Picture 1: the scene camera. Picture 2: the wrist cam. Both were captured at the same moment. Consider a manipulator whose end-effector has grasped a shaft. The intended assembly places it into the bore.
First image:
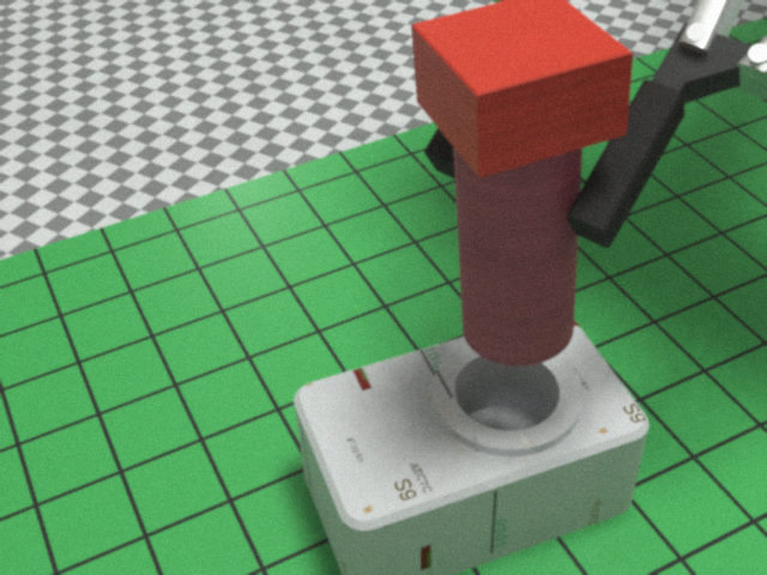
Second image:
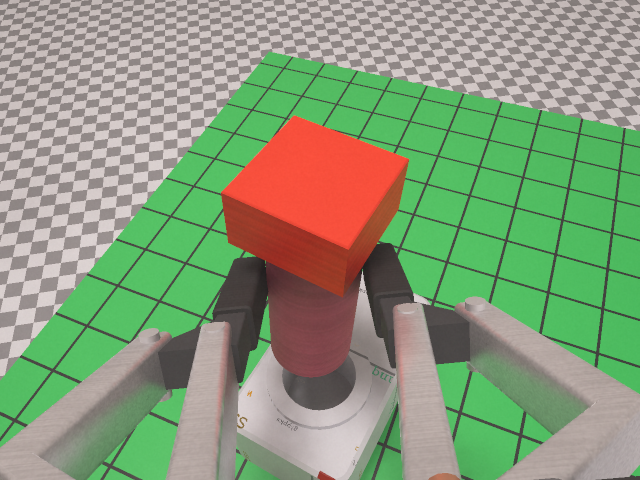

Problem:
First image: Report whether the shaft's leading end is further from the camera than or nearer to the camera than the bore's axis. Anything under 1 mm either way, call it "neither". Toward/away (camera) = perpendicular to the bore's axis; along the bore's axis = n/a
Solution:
Nearer
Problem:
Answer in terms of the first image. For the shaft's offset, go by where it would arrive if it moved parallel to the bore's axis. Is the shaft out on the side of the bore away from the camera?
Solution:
No
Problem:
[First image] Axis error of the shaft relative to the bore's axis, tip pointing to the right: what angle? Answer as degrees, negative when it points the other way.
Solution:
3
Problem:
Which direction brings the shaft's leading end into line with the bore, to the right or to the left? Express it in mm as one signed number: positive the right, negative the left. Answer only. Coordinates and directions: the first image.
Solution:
-1.7
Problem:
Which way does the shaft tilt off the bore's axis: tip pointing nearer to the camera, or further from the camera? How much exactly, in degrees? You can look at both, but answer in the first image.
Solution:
1° nearer
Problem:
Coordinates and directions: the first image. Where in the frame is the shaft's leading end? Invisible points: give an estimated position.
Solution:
(517, 326)
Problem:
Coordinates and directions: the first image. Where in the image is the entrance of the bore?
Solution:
(506, 389)
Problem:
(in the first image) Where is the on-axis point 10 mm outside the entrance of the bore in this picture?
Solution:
(508, 366)
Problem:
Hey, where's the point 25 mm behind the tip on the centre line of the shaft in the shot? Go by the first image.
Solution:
(517, 255)
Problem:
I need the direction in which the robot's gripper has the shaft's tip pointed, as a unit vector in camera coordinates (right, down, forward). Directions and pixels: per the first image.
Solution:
[0.09, 0.75, 0.65]
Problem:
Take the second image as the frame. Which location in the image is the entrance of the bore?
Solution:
(319, 374)
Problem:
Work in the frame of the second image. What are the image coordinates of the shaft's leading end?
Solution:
(310, 340)
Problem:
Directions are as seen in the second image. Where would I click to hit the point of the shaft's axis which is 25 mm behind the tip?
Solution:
(312, 304)
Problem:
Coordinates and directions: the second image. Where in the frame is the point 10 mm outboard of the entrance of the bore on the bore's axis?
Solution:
(318, 363)
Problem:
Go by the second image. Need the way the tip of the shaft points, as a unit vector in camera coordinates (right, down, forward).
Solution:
[-0.03, 0.63, 0.77]
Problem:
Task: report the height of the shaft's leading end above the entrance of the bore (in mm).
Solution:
28.0
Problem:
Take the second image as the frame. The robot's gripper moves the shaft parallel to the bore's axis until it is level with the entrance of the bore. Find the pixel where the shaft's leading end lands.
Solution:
(313, 373)
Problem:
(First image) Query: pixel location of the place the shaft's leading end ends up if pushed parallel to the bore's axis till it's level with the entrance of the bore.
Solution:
(512, 394)
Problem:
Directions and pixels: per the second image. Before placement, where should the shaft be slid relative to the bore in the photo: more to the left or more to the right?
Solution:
It should be slid more to the right.
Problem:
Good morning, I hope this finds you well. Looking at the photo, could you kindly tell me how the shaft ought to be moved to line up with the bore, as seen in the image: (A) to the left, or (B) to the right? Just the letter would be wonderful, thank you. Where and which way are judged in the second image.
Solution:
B
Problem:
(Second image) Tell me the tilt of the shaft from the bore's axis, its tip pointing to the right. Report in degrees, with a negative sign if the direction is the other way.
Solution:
-4
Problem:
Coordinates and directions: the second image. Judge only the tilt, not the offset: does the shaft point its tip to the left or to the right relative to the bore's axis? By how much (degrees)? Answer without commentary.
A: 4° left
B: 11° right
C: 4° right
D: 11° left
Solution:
A
